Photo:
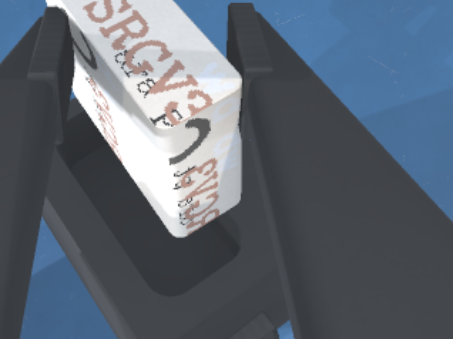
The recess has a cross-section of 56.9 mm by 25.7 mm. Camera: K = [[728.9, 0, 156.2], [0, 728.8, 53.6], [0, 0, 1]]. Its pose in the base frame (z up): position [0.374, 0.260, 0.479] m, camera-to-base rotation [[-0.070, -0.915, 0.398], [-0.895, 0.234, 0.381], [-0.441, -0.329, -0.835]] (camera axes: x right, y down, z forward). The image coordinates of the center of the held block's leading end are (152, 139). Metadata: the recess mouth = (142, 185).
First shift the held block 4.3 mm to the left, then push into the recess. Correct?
Yes. It's already straight, so go ahead.

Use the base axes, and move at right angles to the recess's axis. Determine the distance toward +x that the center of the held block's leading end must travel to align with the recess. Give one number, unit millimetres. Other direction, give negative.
-1.9

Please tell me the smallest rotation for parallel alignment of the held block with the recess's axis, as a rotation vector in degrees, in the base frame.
[0, 0, 0]

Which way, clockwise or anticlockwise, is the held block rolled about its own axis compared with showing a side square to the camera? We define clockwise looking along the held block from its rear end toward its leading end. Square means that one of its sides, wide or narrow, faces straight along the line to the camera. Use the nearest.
Anticlockwise

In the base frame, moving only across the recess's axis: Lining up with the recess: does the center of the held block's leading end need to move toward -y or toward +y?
+y

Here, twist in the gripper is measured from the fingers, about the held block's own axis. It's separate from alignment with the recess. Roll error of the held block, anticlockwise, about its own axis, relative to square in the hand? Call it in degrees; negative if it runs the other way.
30.6

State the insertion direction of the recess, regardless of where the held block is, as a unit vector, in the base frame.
[-0.25, 0.37, -0.89]
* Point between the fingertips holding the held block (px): (150, 36)
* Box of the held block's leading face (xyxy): [69, 54, 246, 242]
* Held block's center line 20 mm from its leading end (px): (143, 90)
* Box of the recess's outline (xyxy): [44, 86, 253, 308]
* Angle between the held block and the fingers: 67.5°
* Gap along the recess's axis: 18.2 mm
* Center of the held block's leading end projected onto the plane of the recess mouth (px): (158, 177)
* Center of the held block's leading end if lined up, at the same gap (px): (135, 148)
